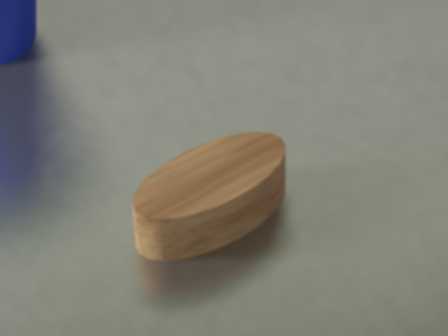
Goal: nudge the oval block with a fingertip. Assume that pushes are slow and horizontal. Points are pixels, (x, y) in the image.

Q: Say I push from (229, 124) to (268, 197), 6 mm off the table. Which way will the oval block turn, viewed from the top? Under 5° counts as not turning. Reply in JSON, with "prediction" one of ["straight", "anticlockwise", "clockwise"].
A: {"prediction": "clockwise"}

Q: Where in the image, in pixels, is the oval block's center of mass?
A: (211, 195)

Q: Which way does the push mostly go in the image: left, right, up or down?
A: down
